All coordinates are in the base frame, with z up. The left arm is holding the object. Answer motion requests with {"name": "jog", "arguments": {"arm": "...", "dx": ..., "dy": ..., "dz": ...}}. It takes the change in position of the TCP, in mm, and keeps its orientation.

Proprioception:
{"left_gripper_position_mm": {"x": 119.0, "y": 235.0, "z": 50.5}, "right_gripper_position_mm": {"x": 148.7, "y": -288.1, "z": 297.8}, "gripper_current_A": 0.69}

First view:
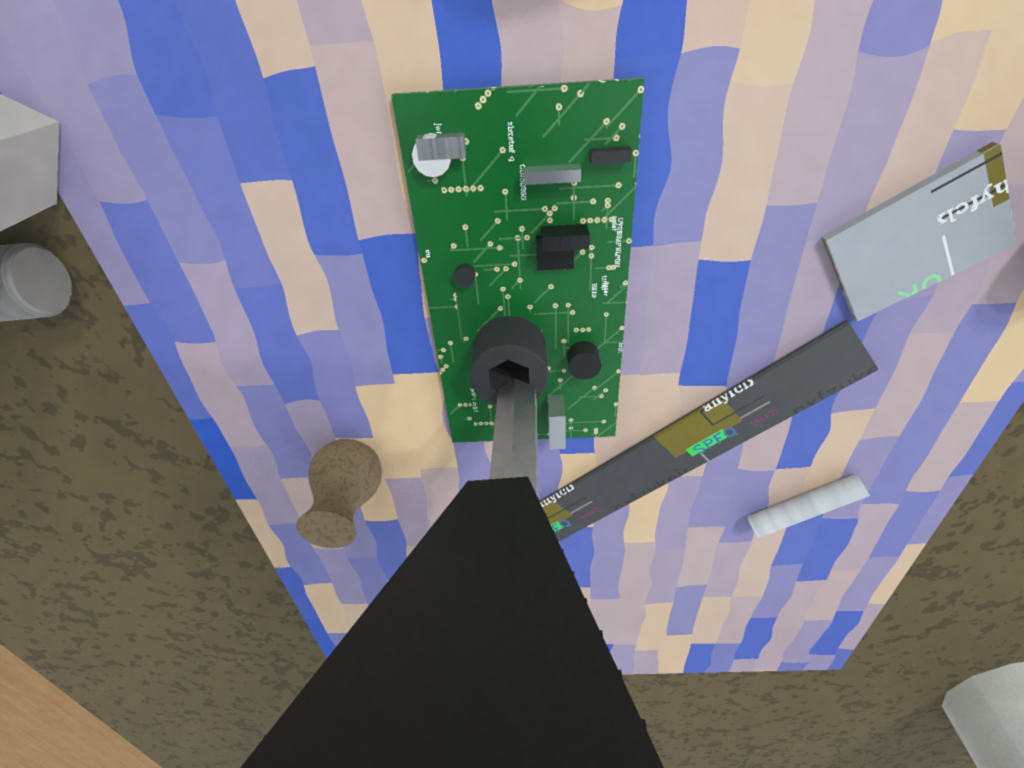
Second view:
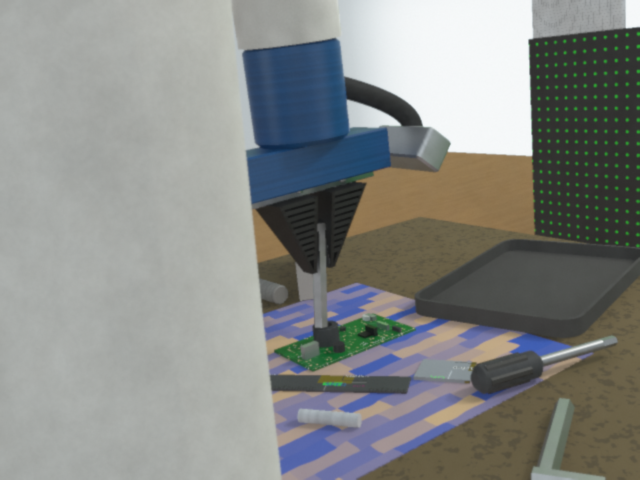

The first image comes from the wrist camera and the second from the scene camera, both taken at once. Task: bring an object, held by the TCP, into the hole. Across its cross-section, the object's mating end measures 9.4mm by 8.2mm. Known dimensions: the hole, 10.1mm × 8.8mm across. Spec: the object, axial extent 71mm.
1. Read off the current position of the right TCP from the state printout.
{"x": 148.7, "y": -288.1, "z": 297.8}
